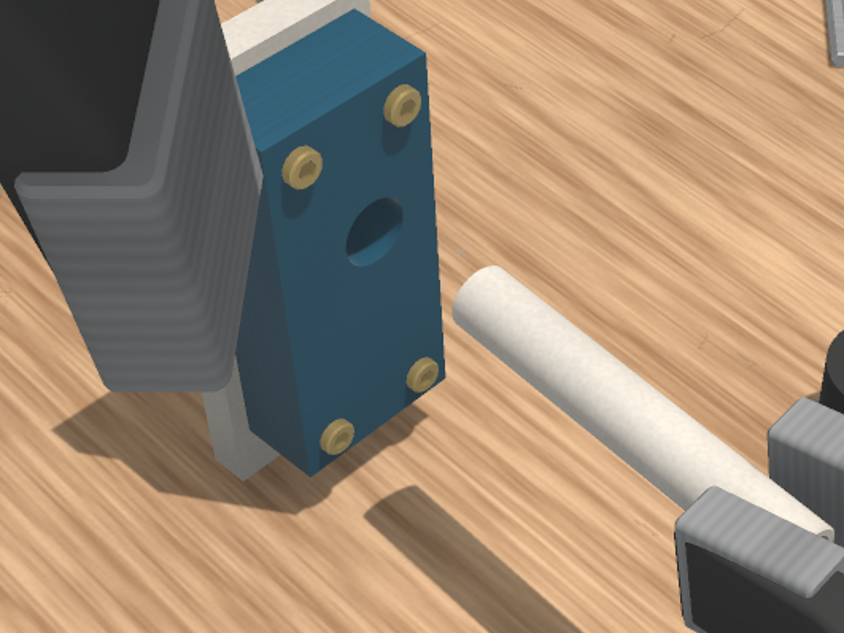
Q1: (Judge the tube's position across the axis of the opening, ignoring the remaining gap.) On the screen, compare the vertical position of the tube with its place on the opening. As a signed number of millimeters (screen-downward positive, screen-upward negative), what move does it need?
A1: +1 mm

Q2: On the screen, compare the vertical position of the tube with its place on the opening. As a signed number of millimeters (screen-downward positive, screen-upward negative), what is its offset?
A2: -1 mm

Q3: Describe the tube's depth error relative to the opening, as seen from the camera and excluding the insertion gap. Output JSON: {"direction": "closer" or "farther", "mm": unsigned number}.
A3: {"direction": "farther", "mm": 1}

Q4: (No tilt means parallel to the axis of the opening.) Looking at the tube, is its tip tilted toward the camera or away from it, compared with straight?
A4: away

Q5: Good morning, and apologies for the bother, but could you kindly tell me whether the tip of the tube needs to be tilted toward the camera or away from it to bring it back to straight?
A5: Toward

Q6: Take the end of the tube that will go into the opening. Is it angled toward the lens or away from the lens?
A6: Away from the lens

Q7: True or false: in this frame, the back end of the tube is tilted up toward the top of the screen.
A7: False

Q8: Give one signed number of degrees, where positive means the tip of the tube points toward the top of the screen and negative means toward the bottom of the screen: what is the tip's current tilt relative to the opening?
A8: 4
